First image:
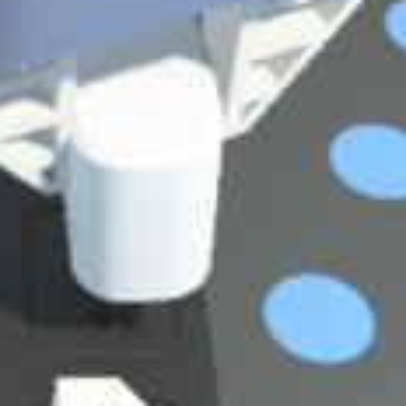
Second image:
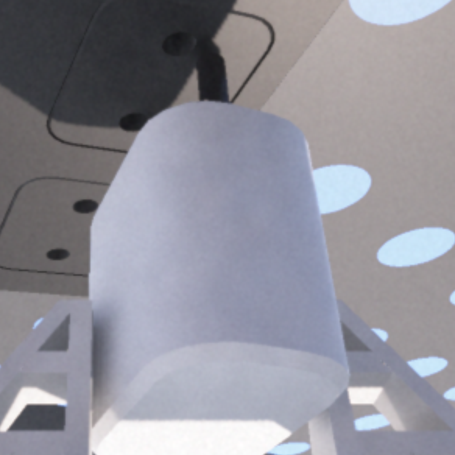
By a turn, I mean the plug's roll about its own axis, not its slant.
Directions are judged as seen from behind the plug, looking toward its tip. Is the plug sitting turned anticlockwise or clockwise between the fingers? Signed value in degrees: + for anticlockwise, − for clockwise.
-19

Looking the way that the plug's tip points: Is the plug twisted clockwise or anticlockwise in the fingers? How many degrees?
Clockwise, 19°

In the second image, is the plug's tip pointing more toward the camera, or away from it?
Away

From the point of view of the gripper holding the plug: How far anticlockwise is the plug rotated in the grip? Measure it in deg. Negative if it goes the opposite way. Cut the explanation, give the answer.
-19
